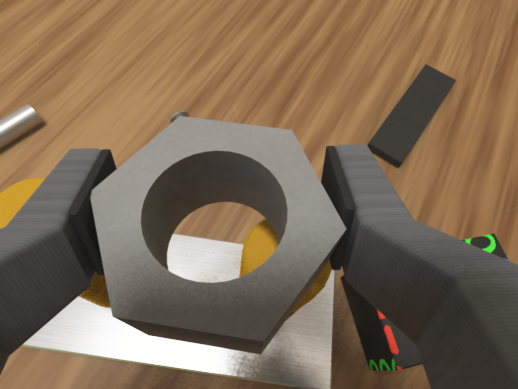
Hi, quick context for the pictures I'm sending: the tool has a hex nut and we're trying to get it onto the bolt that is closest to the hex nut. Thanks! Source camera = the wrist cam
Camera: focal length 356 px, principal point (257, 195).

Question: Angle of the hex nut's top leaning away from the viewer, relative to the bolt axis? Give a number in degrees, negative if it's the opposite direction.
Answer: 2
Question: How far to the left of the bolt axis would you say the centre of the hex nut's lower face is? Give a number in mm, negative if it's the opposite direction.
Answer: 15.0
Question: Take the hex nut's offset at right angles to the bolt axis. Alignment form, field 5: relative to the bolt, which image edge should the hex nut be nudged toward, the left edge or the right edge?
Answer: Right edge
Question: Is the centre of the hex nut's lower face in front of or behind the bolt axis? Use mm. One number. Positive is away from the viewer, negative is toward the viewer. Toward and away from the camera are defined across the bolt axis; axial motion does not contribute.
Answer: -6.5
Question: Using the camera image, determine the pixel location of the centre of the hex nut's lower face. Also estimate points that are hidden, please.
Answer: (223, 251)
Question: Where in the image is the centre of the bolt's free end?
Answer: (288, 254)
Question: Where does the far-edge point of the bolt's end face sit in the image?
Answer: (296, 216)
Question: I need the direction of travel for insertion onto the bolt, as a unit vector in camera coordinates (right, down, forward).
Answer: [-0.07, 0.44, 0.90]
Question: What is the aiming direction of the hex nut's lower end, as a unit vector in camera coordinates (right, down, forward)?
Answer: [-0.01, 0.48, 0.88]
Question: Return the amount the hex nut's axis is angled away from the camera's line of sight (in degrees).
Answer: 20 deg
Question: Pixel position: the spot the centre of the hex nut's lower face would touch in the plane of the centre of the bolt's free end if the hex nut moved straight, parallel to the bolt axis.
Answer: (224, 264)
